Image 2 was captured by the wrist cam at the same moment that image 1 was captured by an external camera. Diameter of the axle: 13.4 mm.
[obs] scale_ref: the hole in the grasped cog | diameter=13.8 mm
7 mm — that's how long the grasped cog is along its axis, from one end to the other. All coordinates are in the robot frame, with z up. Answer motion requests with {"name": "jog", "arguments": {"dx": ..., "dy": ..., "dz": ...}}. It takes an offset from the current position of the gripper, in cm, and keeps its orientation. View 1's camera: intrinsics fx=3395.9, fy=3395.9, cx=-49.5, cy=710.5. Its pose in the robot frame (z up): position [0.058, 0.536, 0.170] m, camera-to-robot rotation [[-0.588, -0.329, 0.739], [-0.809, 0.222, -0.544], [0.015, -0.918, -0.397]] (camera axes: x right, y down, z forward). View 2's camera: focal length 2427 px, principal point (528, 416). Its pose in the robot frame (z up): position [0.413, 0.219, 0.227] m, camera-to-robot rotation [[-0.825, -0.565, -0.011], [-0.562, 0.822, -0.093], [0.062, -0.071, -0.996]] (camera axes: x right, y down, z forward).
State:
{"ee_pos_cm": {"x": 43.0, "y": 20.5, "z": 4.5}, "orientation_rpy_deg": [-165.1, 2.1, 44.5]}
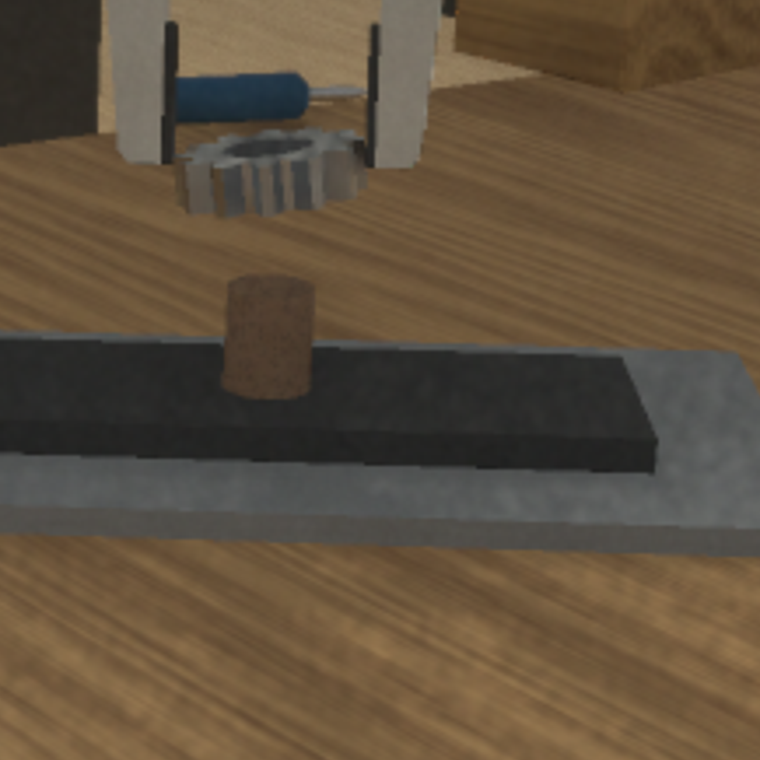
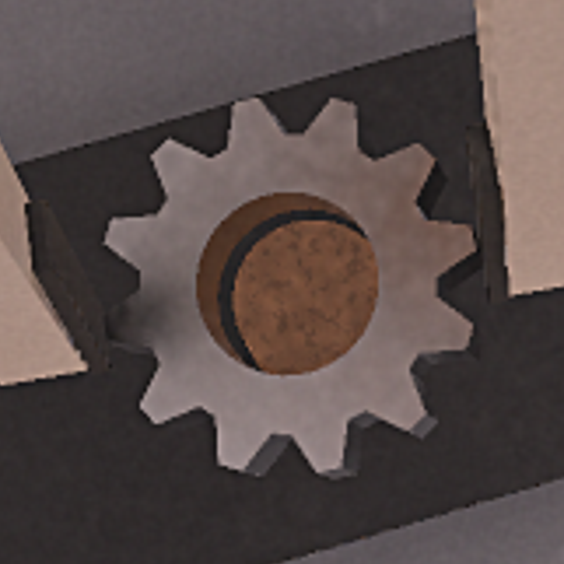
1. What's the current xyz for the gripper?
{"x": 43.0, "y": 20.5, "z": 4.5}

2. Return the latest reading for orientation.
[-165.1, 2.1, 44.5]
